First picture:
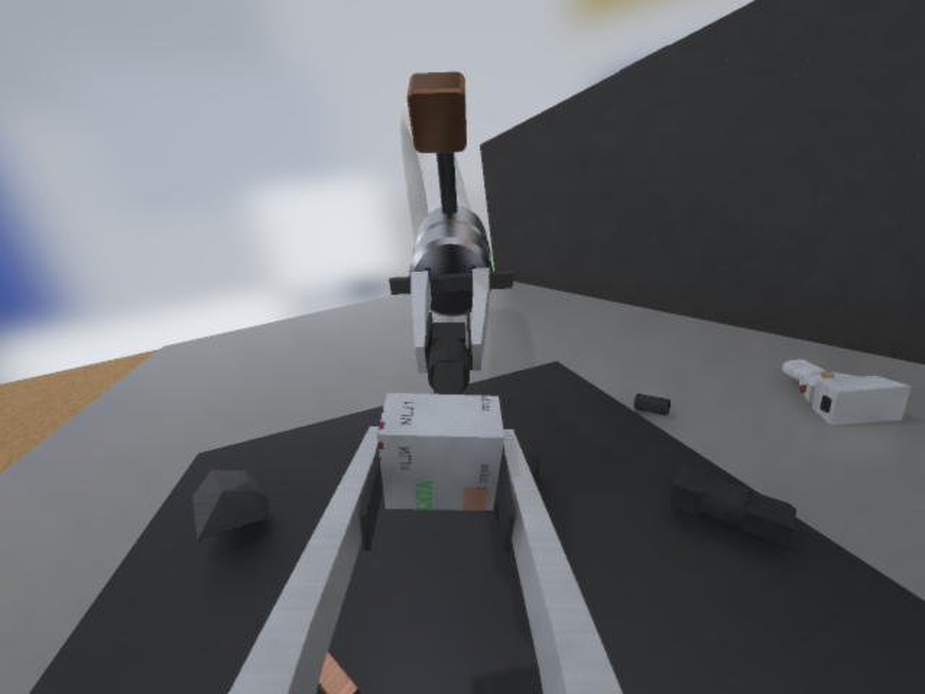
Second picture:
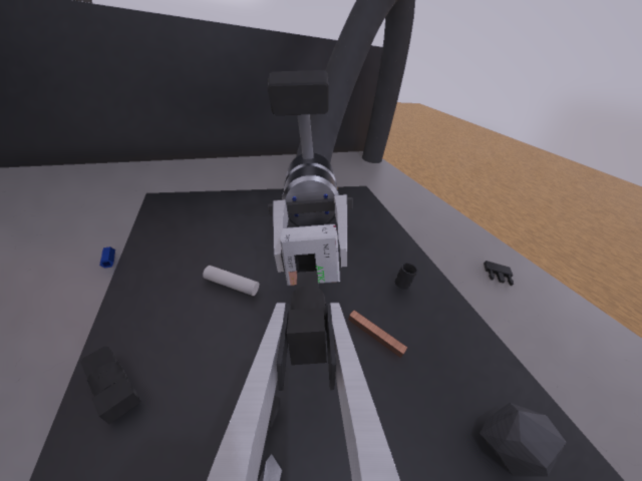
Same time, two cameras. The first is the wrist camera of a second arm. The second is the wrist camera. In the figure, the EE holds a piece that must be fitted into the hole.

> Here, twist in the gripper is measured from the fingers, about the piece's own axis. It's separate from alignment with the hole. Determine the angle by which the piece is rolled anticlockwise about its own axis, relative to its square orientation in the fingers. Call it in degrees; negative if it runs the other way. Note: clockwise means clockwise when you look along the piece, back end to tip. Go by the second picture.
+4
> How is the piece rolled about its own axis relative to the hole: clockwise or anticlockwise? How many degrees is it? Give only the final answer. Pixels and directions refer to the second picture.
Clockwise, 2°
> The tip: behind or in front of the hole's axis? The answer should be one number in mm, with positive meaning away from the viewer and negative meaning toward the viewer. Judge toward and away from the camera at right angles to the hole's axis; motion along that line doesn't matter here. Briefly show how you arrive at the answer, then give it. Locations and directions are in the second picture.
The second picture: tip at (308, 281), hole at (306, 266)
The first picture: tip at (448, 406), hole at (452, 435)
Let g be the gap along the axis, d the offset away from the second picture's camera, and s the offset to the right in the second picture
s ≈ 2.0 mm
In the second picture it looks 10.0 mm out along the axis: 0.53 g + 0.85 d - 0.01 s = 10.0
In the first picture it looks 12.6 mm out along the axis: 0.73 g - 0.68 d - 0.07 s = 12.6
Solving: g = 18.0 mm, d = 0.6 mm
=> +0.6
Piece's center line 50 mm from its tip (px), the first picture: (449, 345)
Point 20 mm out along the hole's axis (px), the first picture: (452, 402)
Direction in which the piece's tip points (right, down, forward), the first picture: [0.02, 0.55, -0.83]
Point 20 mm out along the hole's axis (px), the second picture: (305, 282)
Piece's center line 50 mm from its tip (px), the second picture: (307, 338)
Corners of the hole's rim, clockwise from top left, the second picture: (293, 254), (315, 253), (317, 277), (297, 278)
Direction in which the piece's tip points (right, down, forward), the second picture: [-0.04, -0.43, 0.90]
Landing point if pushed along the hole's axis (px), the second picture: (308, 267)
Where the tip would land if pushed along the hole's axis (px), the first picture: (447, 436)
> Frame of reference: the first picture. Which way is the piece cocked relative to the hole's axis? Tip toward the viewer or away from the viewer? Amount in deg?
0°
